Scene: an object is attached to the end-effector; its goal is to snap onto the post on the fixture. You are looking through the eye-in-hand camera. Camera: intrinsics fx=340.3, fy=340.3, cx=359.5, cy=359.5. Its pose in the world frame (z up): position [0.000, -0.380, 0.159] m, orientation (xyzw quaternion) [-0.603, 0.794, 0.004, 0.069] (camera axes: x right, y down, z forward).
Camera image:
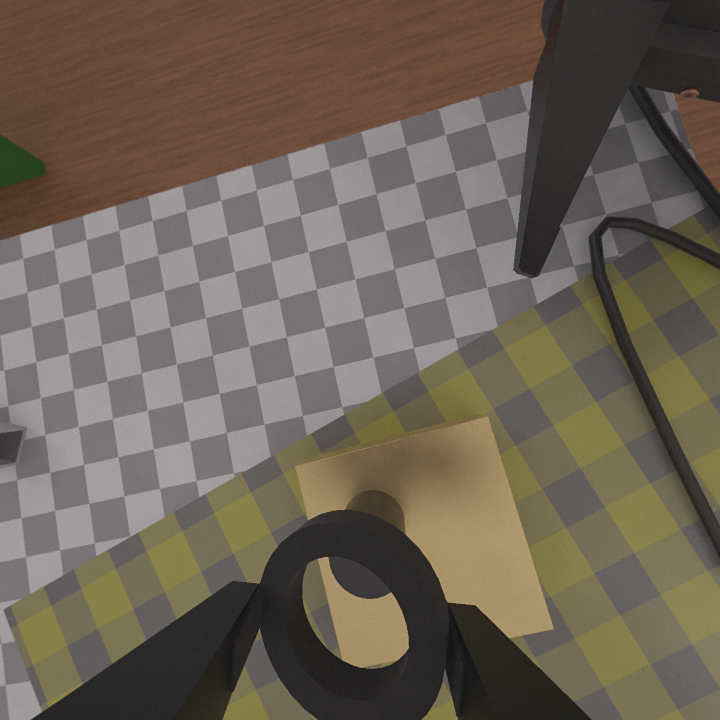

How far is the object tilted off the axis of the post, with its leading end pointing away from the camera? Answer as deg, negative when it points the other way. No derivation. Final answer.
-4
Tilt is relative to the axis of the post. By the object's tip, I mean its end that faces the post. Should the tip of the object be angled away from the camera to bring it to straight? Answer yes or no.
yes
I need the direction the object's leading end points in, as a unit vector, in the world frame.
[-0.03, -0.23, -0.97]
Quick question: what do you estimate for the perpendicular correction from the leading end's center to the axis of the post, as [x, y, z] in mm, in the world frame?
[-6.0, 2.3, 0.0]
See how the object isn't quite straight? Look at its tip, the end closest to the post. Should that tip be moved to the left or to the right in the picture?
Left
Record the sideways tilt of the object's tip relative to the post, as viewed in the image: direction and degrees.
Right, 13°
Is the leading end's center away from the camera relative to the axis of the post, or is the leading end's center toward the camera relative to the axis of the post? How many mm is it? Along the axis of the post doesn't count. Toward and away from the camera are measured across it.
Toward, 6 mm
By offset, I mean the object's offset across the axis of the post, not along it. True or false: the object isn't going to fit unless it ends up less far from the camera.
False
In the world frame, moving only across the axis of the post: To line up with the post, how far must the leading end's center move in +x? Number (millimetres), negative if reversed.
-6
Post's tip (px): (367, 557)
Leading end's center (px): (355, 602)
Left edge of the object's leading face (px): (279, 567)
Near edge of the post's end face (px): (374, 518)
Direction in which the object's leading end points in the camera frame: [0.34, 0.04, 0.94]
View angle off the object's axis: 38°
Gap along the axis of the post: 34 mm
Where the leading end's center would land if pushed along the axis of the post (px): (369, 537)
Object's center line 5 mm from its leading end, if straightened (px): (352, 617)
